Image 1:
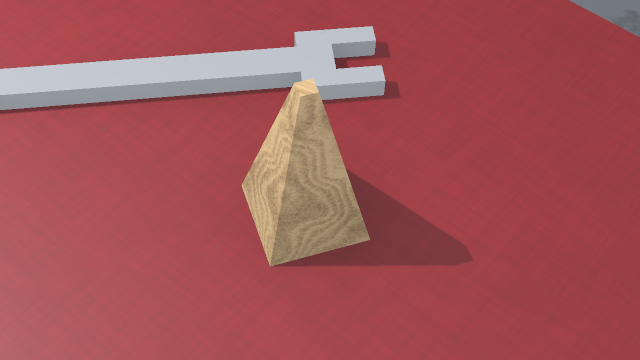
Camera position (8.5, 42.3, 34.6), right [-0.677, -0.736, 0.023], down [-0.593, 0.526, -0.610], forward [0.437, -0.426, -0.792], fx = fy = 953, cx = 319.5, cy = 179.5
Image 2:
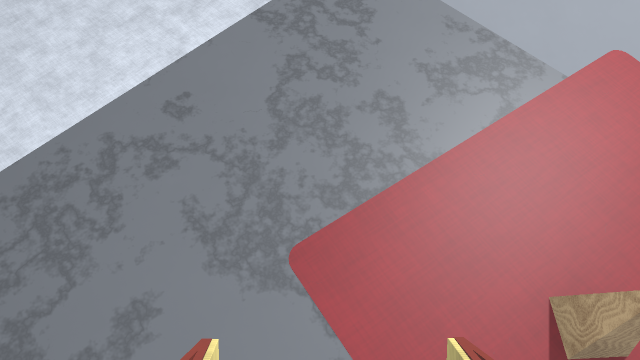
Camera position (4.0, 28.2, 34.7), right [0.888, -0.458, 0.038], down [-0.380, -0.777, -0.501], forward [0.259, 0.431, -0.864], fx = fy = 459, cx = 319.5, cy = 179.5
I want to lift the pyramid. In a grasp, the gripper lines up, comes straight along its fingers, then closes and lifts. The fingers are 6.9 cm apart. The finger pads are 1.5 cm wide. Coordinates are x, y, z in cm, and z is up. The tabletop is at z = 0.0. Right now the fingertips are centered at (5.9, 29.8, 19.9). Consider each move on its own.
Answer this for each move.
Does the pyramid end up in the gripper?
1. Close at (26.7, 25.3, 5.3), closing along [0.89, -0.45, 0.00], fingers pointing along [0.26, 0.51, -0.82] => Yes.
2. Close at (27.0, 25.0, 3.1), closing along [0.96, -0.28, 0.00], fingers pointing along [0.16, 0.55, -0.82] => Yes.
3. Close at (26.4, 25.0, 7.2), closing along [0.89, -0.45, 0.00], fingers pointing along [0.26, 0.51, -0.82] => Yes.
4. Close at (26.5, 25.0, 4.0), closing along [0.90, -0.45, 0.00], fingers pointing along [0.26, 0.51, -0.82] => Yes.
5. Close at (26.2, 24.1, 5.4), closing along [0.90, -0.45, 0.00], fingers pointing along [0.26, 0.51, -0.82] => No.
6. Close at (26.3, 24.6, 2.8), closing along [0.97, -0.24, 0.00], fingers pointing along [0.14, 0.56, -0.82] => Yes.
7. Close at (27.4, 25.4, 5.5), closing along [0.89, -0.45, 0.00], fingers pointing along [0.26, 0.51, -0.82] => Yes.
